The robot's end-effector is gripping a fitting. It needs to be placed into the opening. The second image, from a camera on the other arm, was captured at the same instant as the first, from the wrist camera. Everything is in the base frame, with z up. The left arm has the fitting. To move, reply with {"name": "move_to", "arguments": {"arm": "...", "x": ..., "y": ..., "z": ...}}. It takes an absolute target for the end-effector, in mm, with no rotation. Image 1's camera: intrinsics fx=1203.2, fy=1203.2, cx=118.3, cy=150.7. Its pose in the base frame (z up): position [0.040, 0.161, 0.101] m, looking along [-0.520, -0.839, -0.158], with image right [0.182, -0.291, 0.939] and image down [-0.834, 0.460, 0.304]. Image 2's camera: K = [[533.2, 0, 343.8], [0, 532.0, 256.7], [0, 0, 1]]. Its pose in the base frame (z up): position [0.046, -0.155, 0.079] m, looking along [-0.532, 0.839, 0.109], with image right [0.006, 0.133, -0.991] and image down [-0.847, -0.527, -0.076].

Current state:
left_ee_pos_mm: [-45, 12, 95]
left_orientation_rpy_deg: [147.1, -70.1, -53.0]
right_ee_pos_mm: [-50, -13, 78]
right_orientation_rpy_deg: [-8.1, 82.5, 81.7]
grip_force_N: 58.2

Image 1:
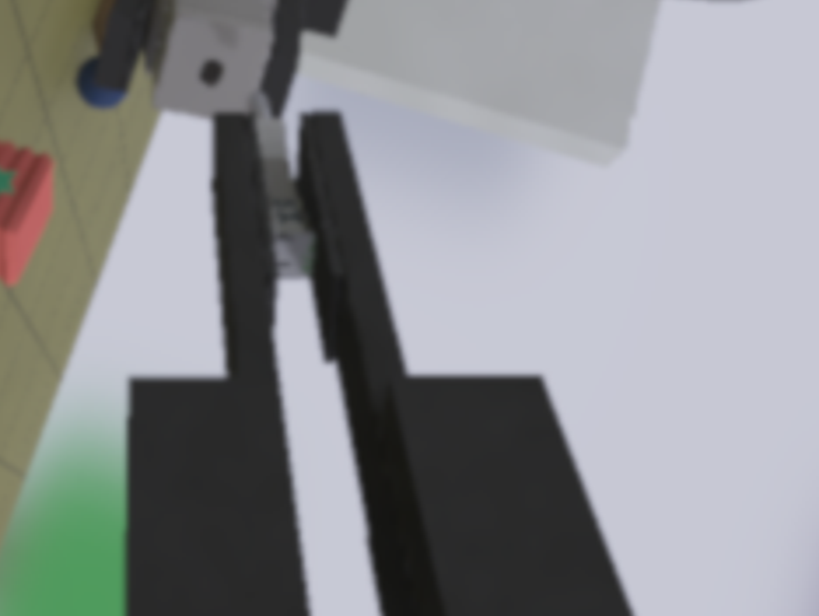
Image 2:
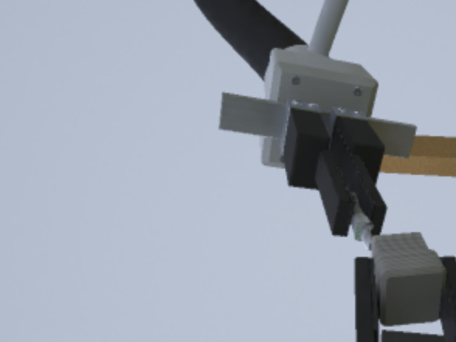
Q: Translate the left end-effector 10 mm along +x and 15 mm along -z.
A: {"name": "move_to", "arguments": {"arm": "left", "x": -35, "y": 12, "z": 80}}

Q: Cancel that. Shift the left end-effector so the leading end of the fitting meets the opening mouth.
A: {"name": "move_to", "arguments": {"arm": "left", "x": -45, "y": 7, "z": 87}}

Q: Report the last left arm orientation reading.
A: [147.1, -70.1, -53.0]
